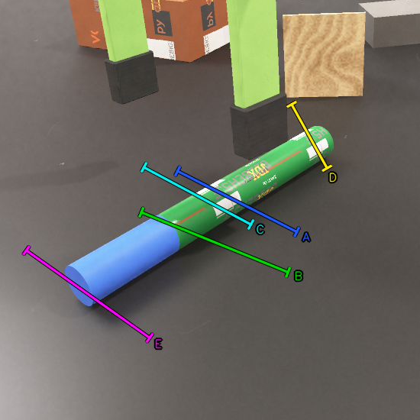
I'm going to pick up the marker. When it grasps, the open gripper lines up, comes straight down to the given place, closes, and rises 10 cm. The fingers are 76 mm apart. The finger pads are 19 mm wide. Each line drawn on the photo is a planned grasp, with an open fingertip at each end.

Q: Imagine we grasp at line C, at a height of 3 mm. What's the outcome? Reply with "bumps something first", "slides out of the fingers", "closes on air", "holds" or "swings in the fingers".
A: holds
